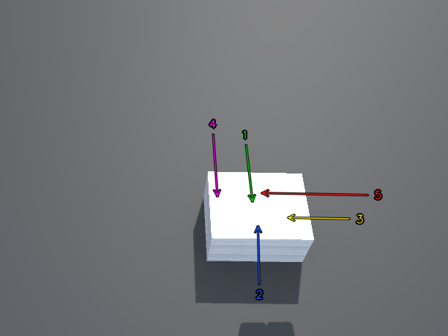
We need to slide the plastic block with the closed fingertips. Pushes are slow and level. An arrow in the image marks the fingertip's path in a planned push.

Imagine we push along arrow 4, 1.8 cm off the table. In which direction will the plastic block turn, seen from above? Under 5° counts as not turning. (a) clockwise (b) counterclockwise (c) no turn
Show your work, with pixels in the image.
The push goes from (213, 134) to (217, 196).
In the image, it goes mostly down.
The center of mass is at (254, 216). Projected to the push's height, it's at (257, 209).
The push's line passes left of the center of mass.
Pushing down, left of the center of mass, turns it counterclockwise.
Answer: b
